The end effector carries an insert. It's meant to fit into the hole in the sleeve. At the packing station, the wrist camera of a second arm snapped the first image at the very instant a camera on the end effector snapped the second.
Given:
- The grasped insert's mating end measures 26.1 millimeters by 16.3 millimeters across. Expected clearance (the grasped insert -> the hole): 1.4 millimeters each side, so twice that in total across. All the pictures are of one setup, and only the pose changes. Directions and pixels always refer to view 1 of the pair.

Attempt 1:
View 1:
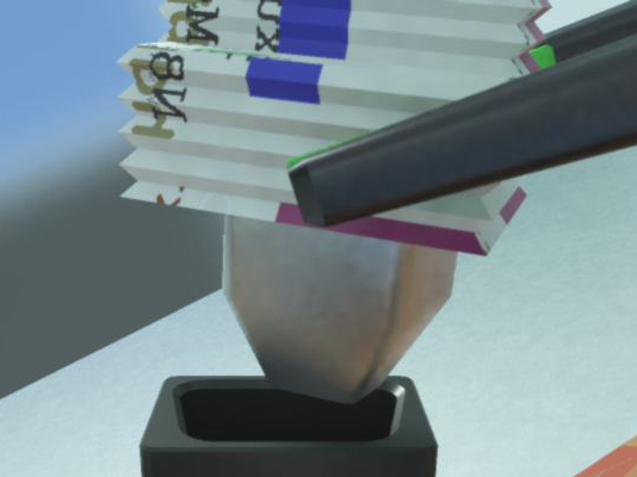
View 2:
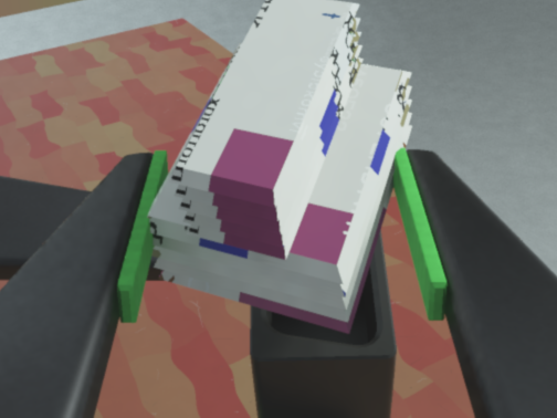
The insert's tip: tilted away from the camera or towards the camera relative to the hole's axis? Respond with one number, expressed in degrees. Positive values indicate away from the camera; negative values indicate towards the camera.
4
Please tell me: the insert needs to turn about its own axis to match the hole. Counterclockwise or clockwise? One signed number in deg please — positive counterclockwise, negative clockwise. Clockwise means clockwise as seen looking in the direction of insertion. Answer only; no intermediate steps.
21
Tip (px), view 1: (320, 382)
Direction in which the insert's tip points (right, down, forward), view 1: [-0.07, 0.88, 0.46]

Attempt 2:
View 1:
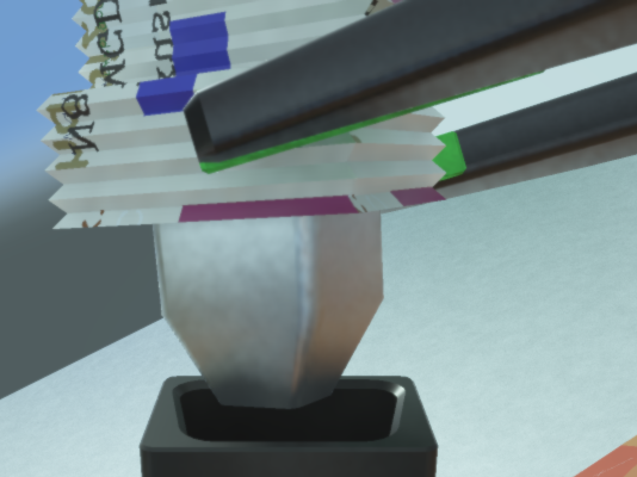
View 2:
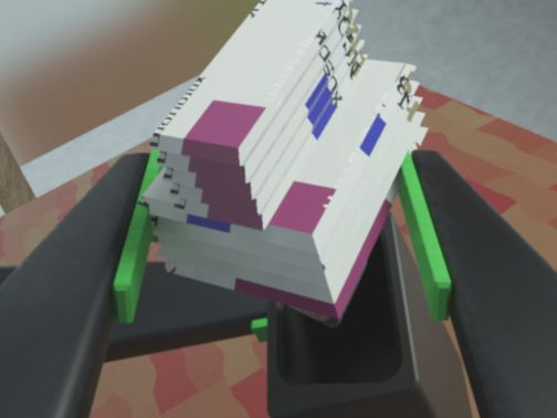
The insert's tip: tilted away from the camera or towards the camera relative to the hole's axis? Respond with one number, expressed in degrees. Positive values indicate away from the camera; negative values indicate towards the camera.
-8
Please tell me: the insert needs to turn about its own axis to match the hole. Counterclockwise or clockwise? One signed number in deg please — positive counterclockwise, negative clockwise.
26
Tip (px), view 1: (271, 398)
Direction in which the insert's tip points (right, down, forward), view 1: [0.07, 0.96, 0.27]

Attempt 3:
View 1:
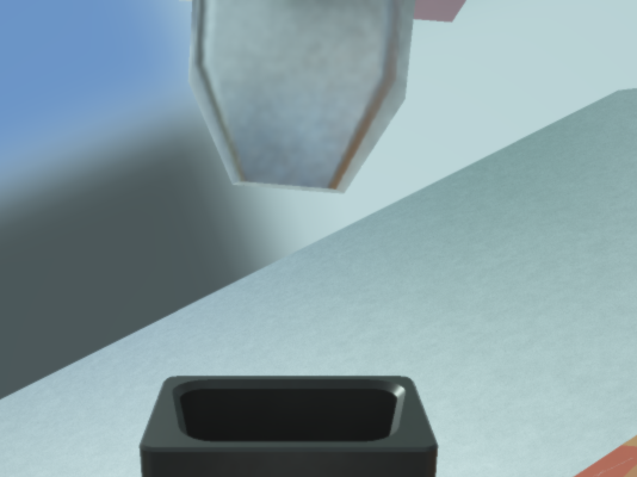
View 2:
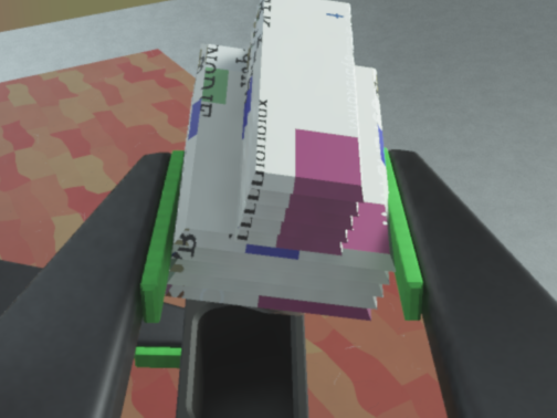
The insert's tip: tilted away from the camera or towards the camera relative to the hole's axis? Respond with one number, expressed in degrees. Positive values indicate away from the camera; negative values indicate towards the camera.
-11
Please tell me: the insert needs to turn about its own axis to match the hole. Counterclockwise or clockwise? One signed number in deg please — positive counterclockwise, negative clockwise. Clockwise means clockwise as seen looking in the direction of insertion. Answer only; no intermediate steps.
2
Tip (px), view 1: (287, 187)
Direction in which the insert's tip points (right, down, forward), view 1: [-0.08, 0.97, 0.21]

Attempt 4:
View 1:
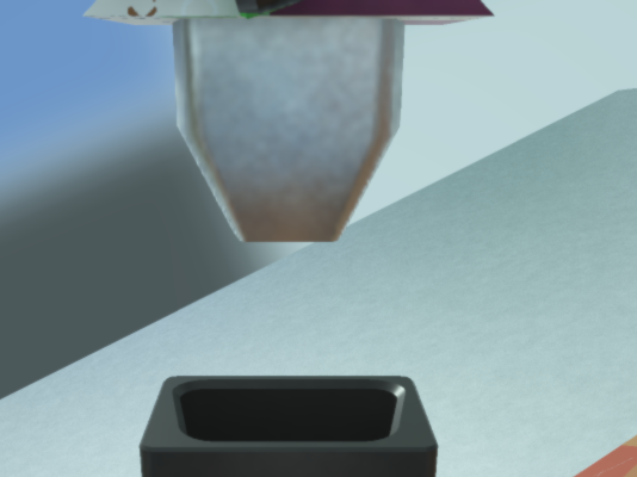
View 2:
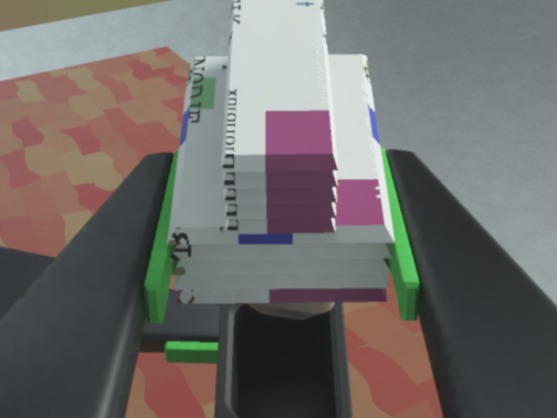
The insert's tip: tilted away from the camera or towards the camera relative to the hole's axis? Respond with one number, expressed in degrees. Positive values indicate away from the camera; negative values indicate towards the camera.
0
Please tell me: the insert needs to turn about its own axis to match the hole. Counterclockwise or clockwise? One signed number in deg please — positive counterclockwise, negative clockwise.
0
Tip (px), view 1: (288, 235)
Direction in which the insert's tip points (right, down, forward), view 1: [0.00, 0.92, 0.40]

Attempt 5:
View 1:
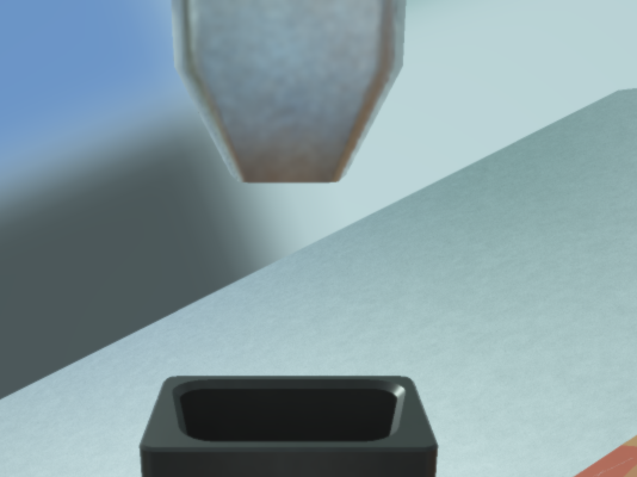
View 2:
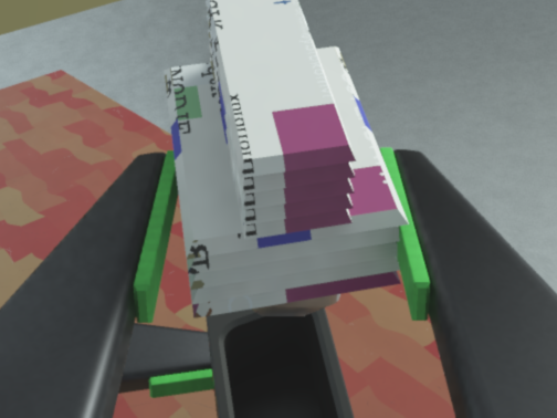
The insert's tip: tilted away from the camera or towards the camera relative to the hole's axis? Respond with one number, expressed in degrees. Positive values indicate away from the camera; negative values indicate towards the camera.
0
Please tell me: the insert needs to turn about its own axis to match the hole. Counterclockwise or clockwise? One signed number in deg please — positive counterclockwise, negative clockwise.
0
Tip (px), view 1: (288, 177)
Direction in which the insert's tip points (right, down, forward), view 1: [0.00, 0.92, 0.40]

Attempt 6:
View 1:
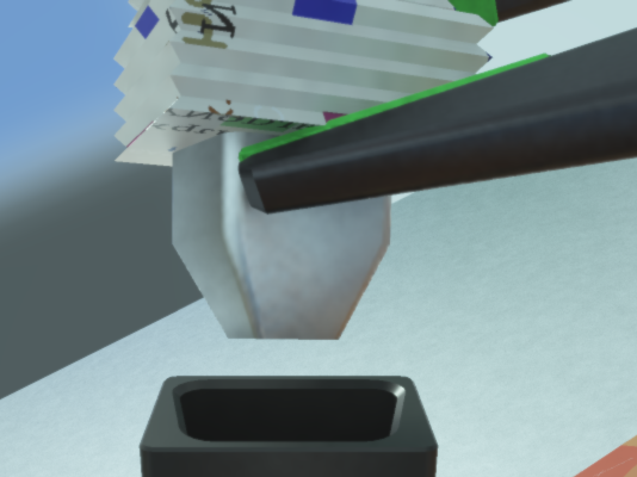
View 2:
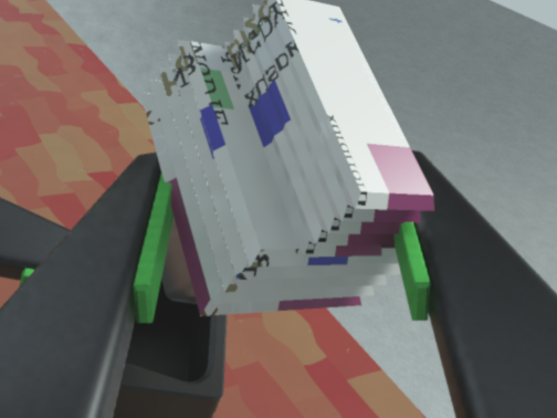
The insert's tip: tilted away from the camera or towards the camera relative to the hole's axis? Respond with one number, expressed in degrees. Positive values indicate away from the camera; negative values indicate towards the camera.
-17
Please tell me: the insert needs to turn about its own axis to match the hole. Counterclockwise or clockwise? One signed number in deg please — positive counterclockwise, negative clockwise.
-22
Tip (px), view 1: (287, 339)
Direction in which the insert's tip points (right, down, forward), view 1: [-0.01, 0.99, 0.10]
